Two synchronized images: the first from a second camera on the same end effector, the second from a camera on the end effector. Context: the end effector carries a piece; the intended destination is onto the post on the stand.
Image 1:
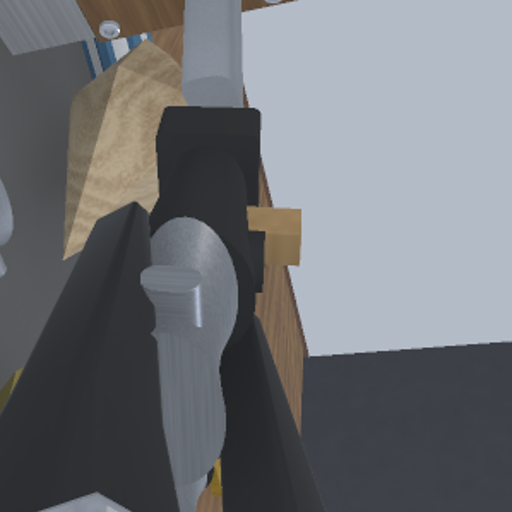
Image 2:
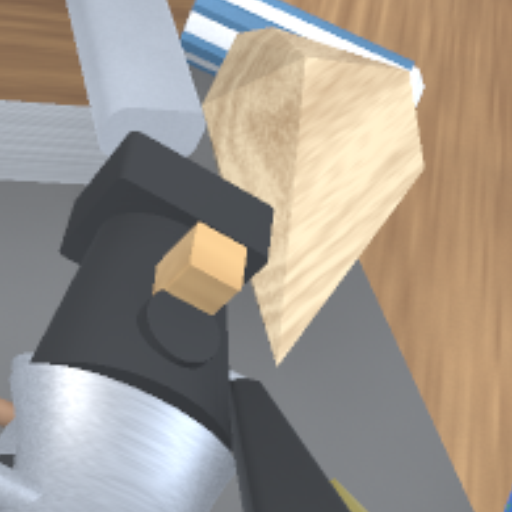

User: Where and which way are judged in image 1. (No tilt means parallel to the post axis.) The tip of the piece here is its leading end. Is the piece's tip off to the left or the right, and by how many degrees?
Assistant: The right, 5°

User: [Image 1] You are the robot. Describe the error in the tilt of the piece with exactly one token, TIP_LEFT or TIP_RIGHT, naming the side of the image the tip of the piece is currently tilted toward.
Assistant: TIP_RIGHT

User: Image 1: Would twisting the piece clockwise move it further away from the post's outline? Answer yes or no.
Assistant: Yes

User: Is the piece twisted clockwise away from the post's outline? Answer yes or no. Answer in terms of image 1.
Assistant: Yes

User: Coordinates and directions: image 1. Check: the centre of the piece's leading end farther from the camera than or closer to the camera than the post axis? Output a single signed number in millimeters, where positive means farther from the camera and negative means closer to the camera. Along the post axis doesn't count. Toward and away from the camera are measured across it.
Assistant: 0.0

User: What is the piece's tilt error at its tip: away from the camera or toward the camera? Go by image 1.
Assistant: The tip is off by 21° away from the camera.

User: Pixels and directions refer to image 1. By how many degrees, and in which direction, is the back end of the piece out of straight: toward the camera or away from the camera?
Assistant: 21°, toward the camera

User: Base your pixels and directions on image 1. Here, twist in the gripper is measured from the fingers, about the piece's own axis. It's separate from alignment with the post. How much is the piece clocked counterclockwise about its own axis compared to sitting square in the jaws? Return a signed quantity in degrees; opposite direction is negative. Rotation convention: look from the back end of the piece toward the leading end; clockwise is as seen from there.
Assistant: -31

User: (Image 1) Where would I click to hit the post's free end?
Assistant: (213, 102)

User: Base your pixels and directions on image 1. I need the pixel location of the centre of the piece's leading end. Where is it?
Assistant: (212, 159)

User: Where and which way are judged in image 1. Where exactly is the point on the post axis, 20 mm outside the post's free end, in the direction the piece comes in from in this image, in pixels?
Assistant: (212, 183)

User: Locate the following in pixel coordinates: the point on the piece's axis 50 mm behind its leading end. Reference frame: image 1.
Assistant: (179, 349)

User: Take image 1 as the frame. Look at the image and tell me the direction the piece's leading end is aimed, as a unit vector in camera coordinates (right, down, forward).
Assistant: [0.16, -0.55, 0.82]

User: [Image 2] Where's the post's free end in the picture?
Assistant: (152, 134)

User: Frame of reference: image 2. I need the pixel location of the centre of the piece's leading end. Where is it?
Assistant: (171, 206)

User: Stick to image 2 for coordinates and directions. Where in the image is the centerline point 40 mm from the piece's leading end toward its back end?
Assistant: (121, 436)

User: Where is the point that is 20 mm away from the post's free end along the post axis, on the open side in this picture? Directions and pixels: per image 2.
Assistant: (180, 236)

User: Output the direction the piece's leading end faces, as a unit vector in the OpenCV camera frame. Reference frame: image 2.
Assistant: [0.22, -0.72, 0.66]

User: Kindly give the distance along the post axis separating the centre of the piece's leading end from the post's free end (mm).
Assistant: 14.4 mm

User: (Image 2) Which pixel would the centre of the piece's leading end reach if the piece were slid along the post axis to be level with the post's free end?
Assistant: (152, 134)

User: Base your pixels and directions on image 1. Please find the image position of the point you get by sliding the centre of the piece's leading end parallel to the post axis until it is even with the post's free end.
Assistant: (213, 102)
